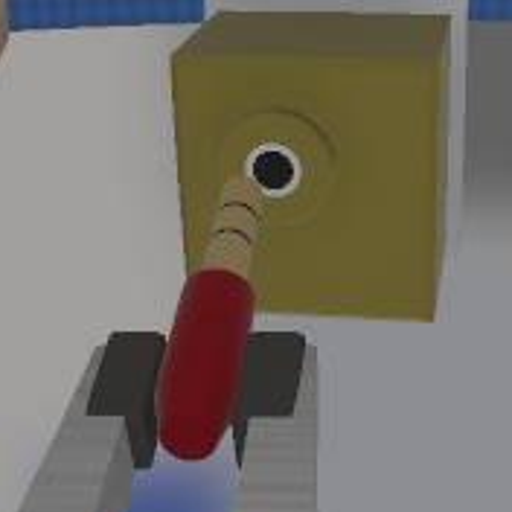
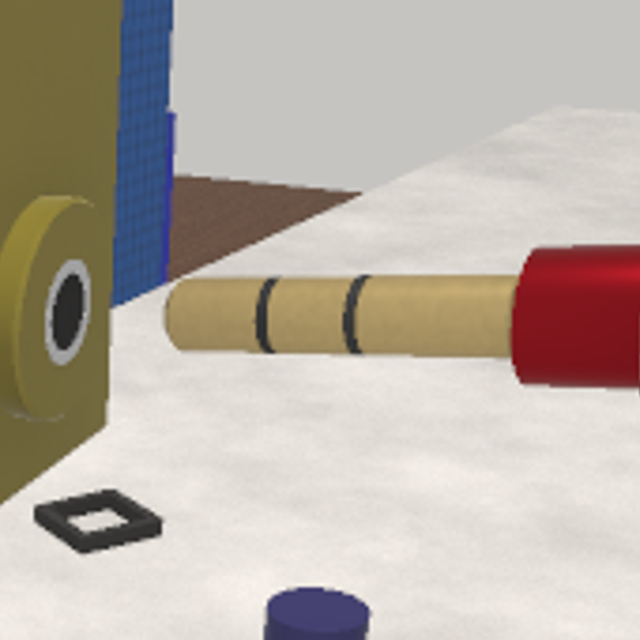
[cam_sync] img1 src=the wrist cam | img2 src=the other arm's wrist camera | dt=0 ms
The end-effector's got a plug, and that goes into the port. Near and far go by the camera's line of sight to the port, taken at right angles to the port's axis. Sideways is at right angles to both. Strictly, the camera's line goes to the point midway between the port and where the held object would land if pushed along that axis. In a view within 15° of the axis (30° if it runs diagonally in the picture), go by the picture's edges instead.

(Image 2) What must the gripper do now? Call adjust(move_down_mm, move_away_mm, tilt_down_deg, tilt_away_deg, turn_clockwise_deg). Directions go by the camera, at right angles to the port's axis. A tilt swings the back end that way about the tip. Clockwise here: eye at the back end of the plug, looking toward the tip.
adjust(0.9, -2.8, 6, 8, 0)
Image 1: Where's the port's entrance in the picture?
(273, 170)
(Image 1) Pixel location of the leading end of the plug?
(243, 190)
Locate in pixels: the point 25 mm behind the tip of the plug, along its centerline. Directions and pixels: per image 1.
(222, 279)
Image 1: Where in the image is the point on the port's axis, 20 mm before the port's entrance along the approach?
(246, 218)
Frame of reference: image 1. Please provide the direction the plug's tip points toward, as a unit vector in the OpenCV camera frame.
[0.00, -0.59, 0.81]
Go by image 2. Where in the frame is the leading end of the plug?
(175, 314)
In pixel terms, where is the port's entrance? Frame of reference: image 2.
(68, 312)
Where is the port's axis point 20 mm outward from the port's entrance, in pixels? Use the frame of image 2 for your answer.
(287, 338)
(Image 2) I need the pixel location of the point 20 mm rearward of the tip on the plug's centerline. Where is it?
(401, 316)
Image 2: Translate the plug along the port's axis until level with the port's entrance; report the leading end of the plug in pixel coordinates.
(82, 303)
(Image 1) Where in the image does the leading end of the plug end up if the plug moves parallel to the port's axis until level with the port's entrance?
(255, 169)
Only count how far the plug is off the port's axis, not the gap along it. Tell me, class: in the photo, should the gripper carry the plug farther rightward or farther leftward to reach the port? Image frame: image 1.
It should carry it farther rightward.
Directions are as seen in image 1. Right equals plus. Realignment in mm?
2.5 mm
